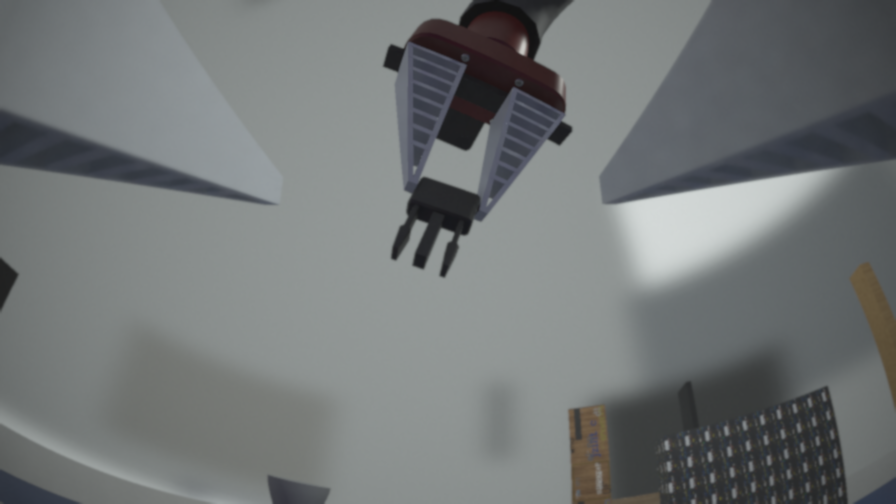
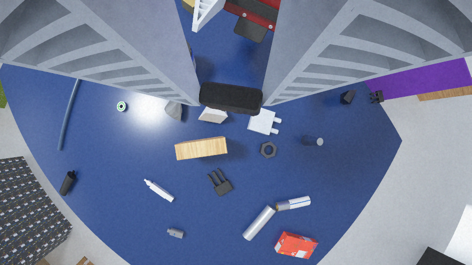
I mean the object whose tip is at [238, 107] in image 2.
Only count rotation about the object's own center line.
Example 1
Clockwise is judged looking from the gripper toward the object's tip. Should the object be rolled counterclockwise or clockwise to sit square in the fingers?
counterclockwise
